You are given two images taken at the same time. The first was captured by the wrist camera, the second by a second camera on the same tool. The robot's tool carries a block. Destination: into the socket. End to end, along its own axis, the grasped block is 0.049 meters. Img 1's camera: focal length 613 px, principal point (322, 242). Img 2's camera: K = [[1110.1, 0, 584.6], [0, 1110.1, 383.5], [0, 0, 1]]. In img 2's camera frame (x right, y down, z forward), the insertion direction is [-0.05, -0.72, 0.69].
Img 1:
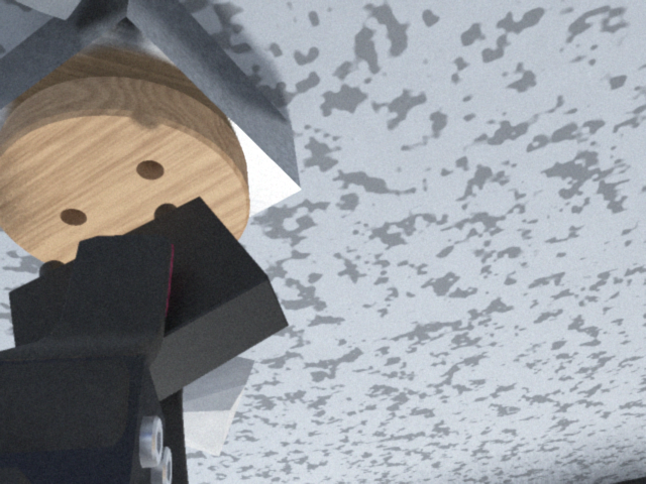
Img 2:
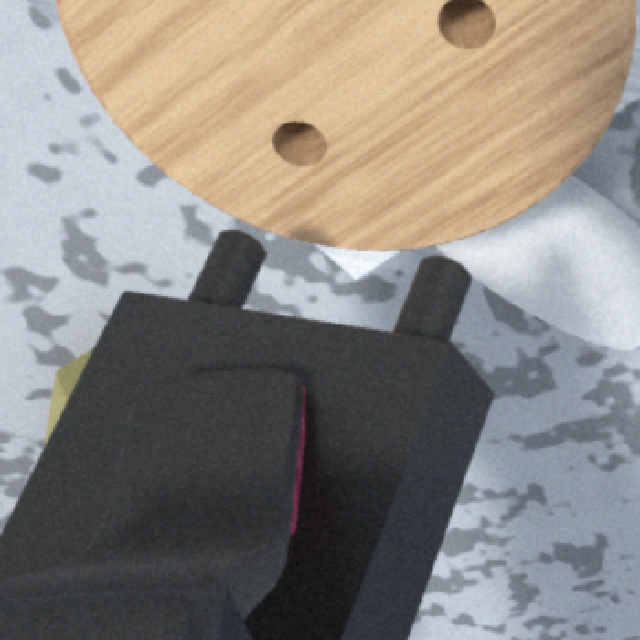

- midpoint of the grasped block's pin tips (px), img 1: (110, 241)
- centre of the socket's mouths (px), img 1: (110, 194)
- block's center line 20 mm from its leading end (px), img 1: (130, 283)
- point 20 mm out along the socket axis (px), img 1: (102, 255)
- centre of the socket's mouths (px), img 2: (379, 85)
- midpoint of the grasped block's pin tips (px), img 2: (342, 253)
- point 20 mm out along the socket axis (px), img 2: (365, 185)
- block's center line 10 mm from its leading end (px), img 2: (308, 332)
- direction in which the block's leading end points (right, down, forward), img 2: [0.29, -0.89, 0.35]
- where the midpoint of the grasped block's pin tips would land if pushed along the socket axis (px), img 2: (360, 139)
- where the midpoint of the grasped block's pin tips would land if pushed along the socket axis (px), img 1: (119, 172)

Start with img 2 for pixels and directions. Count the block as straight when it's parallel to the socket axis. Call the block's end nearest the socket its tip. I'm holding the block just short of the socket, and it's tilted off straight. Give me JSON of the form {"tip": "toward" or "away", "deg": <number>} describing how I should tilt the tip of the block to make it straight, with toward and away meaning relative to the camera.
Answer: {"tip": "away", "deg": 26.9}

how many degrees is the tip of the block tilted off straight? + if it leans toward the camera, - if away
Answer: +26.9°

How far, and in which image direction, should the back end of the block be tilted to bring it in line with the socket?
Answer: 13.0° to the right

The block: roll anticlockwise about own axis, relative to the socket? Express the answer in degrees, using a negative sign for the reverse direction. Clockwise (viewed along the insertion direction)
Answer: -21.5

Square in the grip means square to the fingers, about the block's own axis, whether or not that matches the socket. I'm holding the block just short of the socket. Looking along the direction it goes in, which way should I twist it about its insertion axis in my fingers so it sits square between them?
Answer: Clockwise

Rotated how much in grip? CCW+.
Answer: +10.8°

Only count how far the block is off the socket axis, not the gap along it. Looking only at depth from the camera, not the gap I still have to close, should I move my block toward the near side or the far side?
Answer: Toward the near side.

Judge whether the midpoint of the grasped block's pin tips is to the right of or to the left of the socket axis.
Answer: left

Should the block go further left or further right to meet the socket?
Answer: right

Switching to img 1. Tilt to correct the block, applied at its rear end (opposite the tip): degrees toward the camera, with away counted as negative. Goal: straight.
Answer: -27.0°

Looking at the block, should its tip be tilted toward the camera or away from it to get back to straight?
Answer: toward
